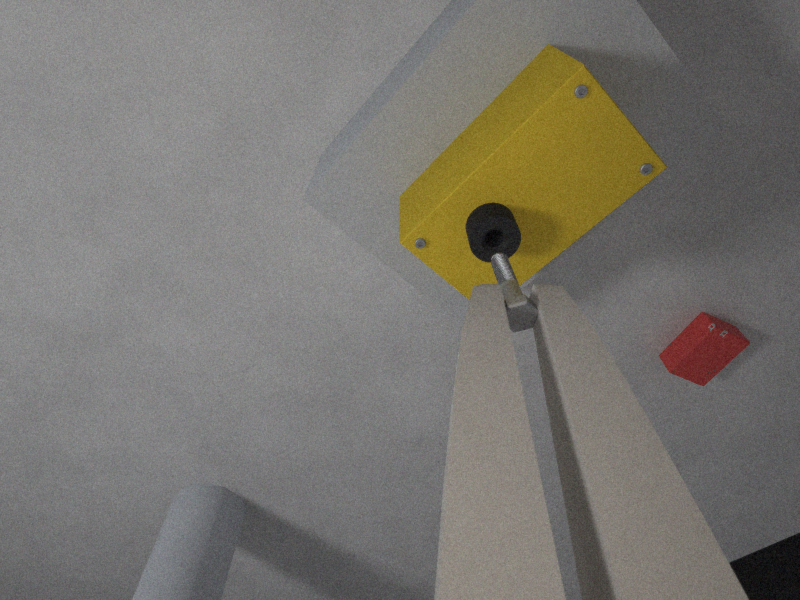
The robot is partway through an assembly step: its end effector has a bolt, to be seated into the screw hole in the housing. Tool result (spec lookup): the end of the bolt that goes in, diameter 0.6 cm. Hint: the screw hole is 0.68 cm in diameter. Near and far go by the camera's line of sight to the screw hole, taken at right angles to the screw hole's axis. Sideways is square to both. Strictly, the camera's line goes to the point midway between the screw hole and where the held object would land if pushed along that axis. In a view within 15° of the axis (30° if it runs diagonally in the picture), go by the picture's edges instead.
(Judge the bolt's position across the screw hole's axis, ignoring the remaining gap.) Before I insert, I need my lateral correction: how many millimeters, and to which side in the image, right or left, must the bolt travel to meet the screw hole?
1 mm, right
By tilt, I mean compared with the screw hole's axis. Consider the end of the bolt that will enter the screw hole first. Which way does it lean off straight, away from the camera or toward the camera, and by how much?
Away from the camera, 3°
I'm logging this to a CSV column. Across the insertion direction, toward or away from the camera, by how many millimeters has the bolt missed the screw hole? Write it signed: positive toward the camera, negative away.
-2
